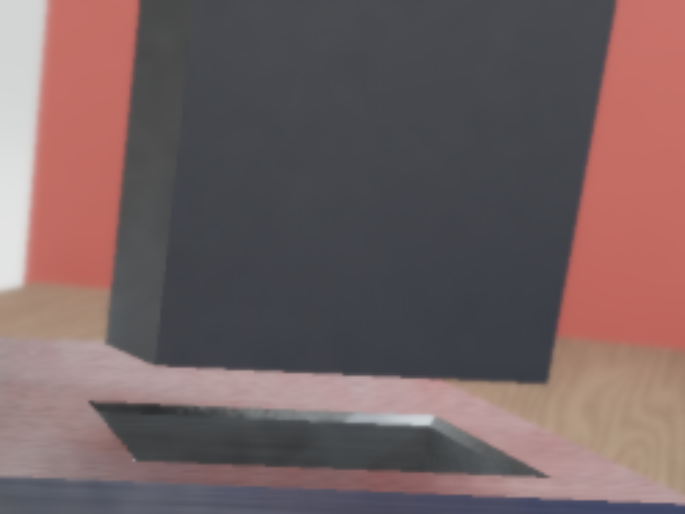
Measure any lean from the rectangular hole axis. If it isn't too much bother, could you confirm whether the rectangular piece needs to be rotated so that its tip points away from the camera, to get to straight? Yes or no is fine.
Yes

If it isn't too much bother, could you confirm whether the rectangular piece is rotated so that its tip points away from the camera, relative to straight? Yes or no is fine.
No

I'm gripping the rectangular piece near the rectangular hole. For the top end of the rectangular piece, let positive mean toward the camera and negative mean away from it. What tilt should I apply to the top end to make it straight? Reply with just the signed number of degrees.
4
